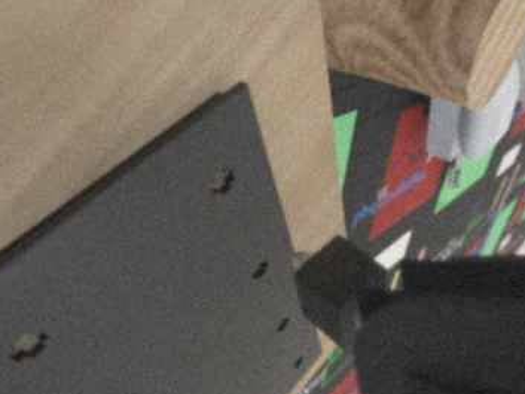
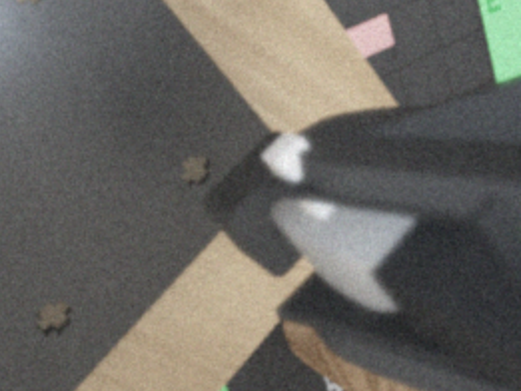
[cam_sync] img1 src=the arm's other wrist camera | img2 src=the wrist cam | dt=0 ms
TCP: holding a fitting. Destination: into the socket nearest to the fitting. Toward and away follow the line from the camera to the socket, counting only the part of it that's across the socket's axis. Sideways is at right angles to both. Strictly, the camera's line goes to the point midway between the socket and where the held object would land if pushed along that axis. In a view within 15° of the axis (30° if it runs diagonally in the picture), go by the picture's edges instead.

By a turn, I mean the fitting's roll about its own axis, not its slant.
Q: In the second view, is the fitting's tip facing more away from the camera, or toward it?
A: Away
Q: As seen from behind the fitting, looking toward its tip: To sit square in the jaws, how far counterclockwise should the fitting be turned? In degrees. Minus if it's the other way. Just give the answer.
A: -30
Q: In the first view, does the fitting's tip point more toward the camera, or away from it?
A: Away
